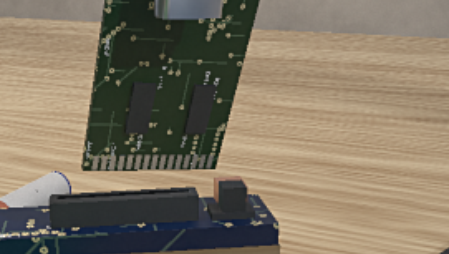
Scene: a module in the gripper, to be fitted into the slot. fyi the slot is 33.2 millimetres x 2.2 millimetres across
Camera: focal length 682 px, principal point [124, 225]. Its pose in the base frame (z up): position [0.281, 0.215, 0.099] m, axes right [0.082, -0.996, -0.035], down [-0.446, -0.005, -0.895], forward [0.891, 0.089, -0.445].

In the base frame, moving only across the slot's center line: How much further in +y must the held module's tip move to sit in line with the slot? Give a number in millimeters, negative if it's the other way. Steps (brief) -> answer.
Move right ≈ -6.7 mm, along [0.08, -1.00, 0.01]
Move away from the camera ≈ 11.6 mm, along [0.99, 0.08, -0.08]
y: -6.7 × -1.0 + 11.6 × 0.08 = 7.6 mm
Answer: 7.6

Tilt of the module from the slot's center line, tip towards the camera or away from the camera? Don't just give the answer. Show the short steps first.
If it were straight, the module would be seen about 73° from end-on
It's seen about 62° from end-on
Its tail end leans 73 - 62 = 11° towards the camera, so its tip points away from the camera
Answer: Away

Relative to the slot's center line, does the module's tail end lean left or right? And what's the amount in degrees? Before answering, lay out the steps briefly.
Tip at [150, 169]
30 mm back along its center line: [176, 41]
If it were straight, that would be at [146, 33]
The difference has a component of 28.0 px right
At about 4.78 px/mm, that's 28.0 / 4.78 = 5.9 mm
Its tail end leans asin(5.9 / 30) = 11° that way, so its tip points left
Answer: Right, 11°

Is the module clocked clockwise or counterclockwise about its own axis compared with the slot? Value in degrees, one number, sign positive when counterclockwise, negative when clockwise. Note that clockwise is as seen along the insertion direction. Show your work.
Across its tip, its midline runs from [81, 170] to [214, 168]
Matched to the slot, that would run from [79, 160] to [219, 177]
So it's rolled about 15° counterclockwise
Answer: 15

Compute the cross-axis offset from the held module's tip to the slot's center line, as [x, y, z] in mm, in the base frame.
[11.0, 7.6, -1.0]

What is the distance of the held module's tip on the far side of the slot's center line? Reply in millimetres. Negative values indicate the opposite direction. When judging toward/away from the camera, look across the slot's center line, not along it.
-11.6

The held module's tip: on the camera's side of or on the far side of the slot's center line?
Camera's side

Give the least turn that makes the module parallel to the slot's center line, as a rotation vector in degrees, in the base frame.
[-12, 11, 1]

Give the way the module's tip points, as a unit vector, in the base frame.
[0.10, 0.20, -0.97]

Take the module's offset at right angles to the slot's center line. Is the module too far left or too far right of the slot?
right

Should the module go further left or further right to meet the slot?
left

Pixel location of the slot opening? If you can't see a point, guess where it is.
[123, 194]

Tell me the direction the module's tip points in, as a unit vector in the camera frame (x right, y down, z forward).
[-0.16, 0.82, 0.54]

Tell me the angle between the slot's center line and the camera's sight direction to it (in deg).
71°

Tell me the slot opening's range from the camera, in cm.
17.1 cm

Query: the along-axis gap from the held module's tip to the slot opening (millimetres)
9.8 mm

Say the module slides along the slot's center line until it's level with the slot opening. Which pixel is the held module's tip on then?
[151, 209]

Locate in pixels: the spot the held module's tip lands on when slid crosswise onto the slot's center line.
[121, 156]
